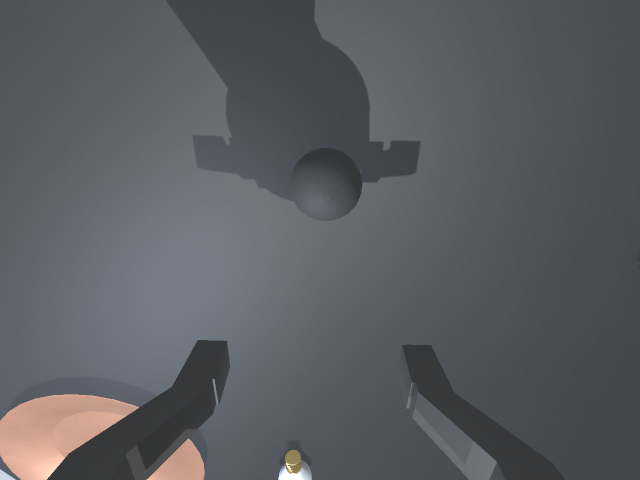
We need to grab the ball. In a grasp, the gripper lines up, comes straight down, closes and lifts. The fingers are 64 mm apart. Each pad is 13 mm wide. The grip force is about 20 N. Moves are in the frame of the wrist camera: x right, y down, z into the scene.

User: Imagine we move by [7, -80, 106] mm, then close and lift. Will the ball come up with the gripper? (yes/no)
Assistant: yes
